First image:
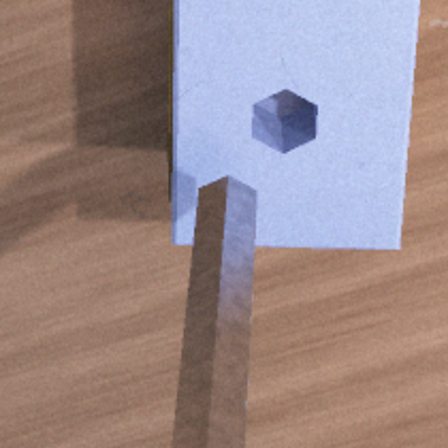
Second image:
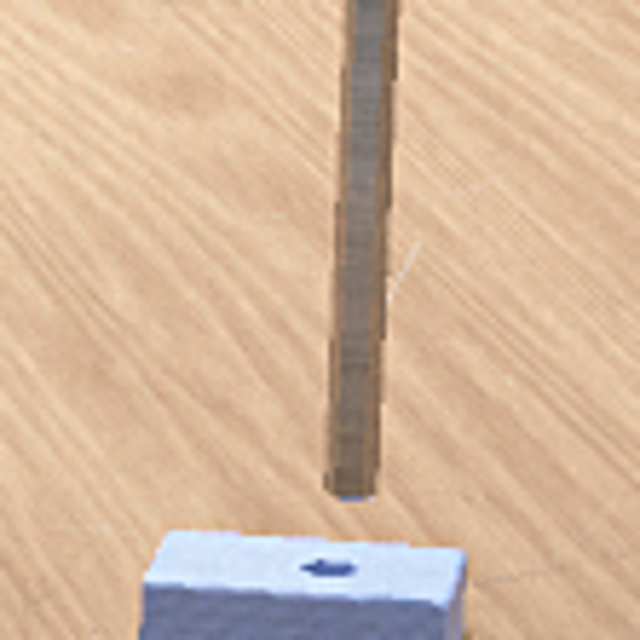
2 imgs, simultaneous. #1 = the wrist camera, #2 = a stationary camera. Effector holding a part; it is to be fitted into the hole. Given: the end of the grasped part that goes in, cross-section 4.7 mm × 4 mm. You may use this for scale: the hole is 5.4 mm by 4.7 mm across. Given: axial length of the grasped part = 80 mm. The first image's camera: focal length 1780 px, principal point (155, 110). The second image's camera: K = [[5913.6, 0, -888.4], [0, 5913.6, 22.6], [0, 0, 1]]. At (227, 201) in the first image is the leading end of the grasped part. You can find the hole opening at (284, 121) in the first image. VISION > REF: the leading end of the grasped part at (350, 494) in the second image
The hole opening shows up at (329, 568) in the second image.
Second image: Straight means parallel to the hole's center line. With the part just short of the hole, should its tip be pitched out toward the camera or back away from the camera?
Out toward the camera

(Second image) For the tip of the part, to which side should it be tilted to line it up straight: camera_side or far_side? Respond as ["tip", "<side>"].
["tip", "camera_side"]

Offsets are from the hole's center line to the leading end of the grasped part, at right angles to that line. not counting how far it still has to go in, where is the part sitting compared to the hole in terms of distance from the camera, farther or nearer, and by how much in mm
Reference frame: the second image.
nearer, 4.3 mm

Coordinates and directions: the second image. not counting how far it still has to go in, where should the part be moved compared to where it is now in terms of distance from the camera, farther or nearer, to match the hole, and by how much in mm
farther, 4.3 mm

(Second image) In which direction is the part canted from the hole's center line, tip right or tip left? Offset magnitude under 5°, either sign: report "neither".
neither

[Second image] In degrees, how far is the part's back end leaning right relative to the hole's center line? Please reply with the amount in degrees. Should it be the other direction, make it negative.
1

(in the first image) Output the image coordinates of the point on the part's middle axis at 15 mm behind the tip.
(217, 330)

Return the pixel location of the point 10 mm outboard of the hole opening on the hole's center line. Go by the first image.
(288, 191)

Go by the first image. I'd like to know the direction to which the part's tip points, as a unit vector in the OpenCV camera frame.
[0.08, -0.49, 0.87]

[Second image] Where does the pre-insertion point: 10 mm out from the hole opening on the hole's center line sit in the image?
(332, 459)

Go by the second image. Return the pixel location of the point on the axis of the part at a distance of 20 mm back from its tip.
(360, 274)

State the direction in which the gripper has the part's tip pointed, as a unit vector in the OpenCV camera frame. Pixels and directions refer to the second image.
[0.01, 0.97, 0.24]

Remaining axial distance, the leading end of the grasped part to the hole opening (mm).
8.0 mm

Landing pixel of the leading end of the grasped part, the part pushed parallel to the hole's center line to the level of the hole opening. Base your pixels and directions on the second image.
(348, 583)

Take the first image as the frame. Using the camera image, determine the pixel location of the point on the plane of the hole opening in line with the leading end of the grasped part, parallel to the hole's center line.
(228, 145)

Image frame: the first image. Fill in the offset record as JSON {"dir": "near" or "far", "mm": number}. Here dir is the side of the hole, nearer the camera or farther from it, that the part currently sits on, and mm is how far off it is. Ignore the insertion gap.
{"dir": "far", "mm": 1.9}

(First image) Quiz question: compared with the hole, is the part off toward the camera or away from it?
Away from it
